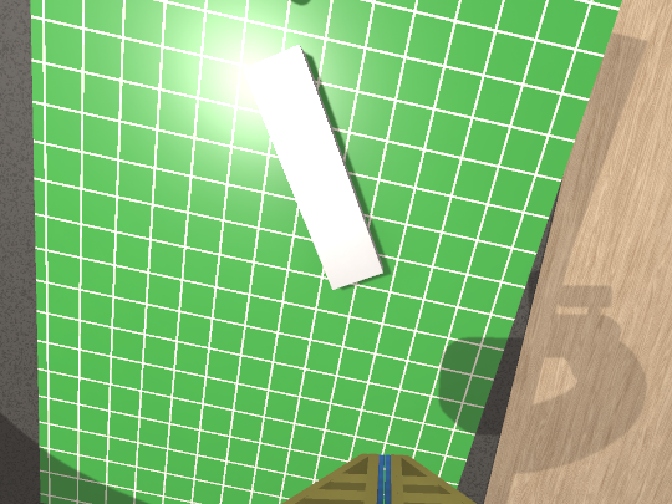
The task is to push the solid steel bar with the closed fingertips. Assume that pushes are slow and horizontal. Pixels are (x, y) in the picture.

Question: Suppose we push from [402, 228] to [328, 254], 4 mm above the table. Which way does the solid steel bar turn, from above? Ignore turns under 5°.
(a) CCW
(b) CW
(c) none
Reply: b
